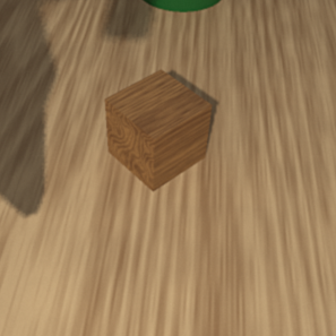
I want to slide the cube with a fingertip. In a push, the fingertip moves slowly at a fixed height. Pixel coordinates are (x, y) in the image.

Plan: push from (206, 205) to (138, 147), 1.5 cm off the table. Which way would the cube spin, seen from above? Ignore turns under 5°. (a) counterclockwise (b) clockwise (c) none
b
